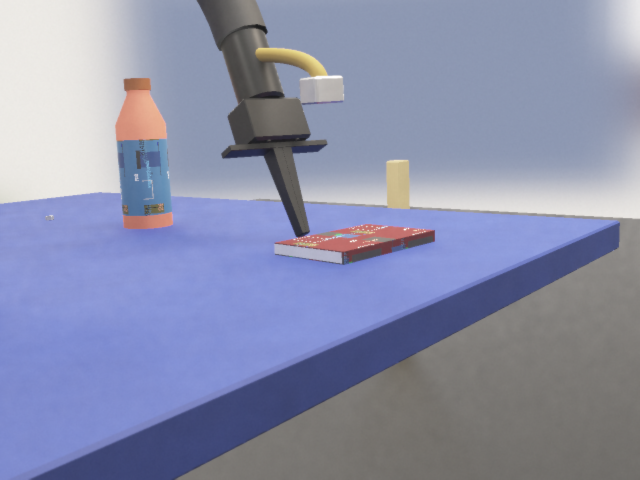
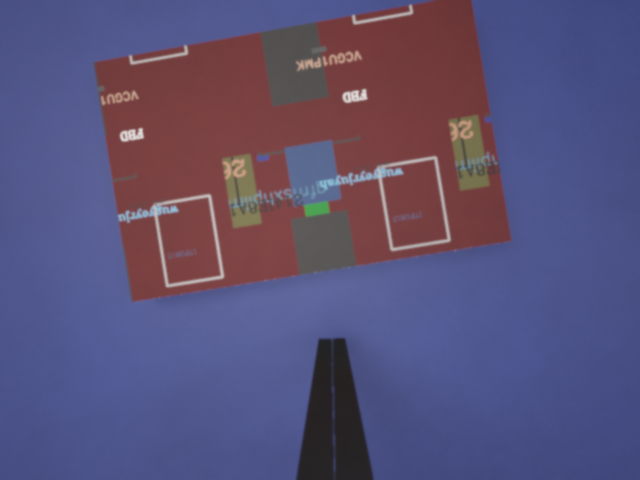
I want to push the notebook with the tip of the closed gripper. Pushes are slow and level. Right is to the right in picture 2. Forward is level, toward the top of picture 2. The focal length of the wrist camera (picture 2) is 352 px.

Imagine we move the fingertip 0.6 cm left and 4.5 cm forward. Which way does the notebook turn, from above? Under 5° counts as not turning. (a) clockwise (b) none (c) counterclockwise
b

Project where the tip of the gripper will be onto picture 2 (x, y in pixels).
[313, 220]

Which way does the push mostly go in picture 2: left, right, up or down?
up
